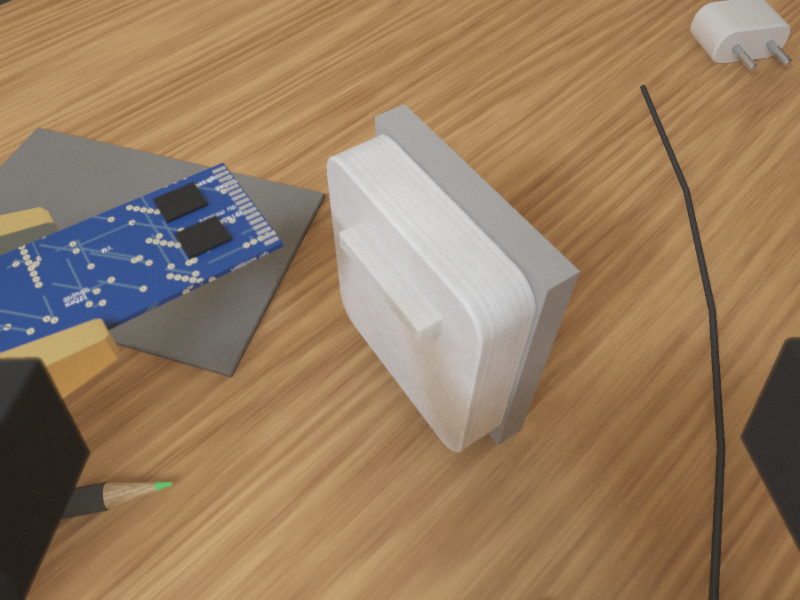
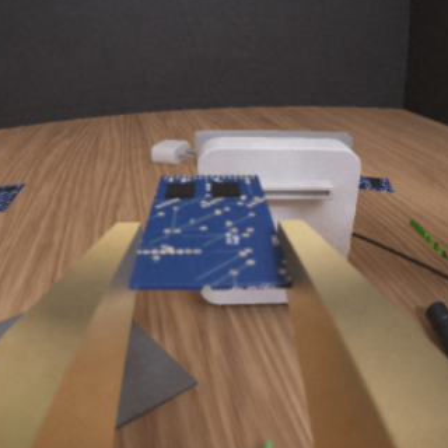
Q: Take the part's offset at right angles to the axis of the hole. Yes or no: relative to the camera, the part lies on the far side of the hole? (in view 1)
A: Yes

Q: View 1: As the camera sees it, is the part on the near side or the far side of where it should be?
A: the far side

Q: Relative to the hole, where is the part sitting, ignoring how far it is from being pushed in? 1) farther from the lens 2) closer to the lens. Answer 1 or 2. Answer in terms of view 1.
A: 1

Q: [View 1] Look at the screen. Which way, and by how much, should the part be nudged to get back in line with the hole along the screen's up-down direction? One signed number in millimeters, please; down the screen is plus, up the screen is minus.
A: +33.3 mm
